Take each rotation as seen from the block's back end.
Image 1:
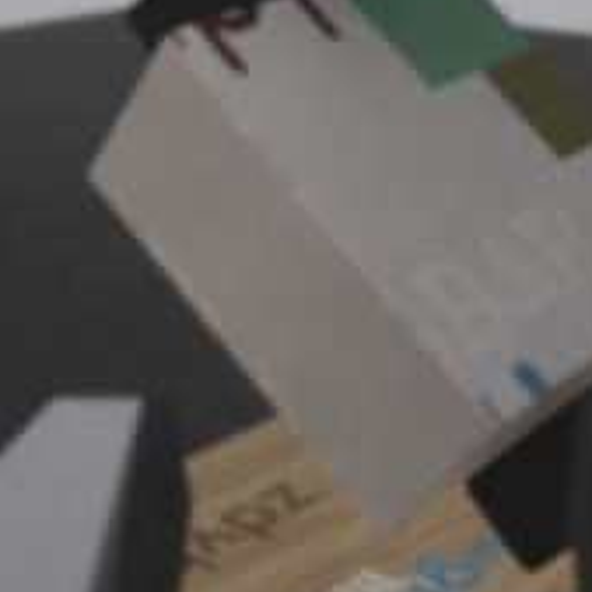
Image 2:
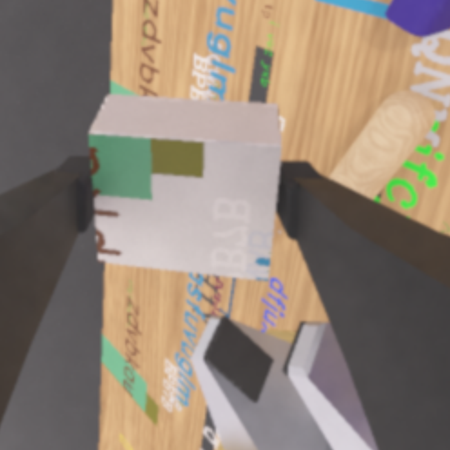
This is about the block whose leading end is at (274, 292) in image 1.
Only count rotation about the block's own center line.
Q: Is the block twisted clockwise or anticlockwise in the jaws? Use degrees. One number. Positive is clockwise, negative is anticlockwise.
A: 6
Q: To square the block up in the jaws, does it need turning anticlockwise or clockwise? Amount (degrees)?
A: Anticlockwise, 6 degrees
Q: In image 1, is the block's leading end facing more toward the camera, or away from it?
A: Toward
